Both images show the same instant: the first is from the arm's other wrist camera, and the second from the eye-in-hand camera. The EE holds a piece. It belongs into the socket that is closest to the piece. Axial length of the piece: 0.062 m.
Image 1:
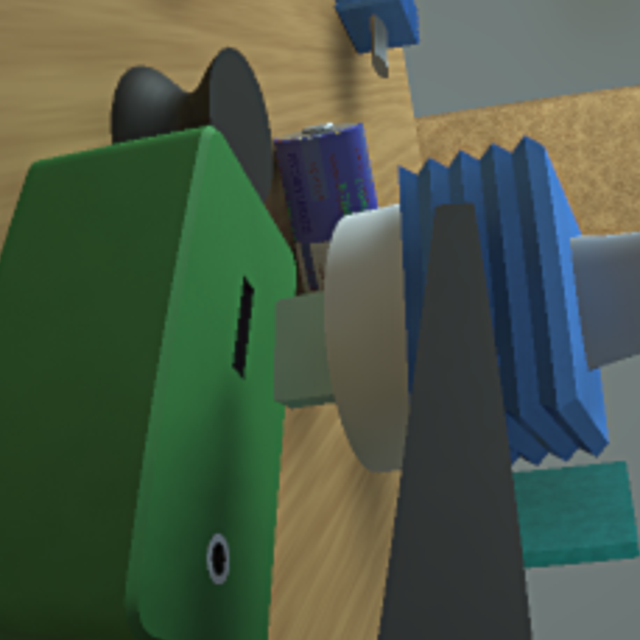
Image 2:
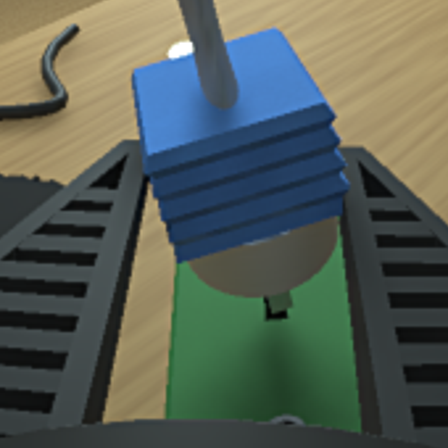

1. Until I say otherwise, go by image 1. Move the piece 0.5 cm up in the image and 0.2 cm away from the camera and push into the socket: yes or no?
No. Swing the piece's back end 4° down in the image and 7° away from the camera, pivoting on its tip. Twist it 9° clockwise, as seen from its back end. Then make that move, and push it straight in.
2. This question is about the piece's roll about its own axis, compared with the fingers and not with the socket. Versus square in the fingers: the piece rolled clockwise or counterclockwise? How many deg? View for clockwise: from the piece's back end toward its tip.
12° counterclockwise
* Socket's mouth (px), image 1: (243, 326)
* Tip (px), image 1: (280, 354)
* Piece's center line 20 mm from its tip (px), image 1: (414, 332)
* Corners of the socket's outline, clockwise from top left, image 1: (243, 274), (254, 289), (243, 380), (232, 366)
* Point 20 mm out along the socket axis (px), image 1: (376, 312)
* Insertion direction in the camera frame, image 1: [-0.97, 0.13, 0.23]
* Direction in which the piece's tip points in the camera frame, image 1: [-0.92, 0.20, 0.33]
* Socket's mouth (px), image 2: (274, 293)
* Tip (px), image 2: (274, 285)
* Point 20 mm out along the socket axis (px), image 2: (266, 208)
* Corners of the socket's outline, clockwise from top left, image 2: (261, 269), (283, 267), (288, 318), (265, 321)
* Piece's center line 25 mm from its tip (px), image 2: (244, 174)
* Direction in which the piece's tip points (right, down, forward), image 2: [0.26, 0.86, 0.44]
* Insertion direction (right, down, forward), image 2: [0.14, 0.88, 0.45]
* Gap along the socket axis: 0.6 cm
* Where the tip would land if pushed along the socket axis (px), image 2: (276, 310)
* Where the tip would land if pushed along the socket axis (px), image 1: (240, 358)
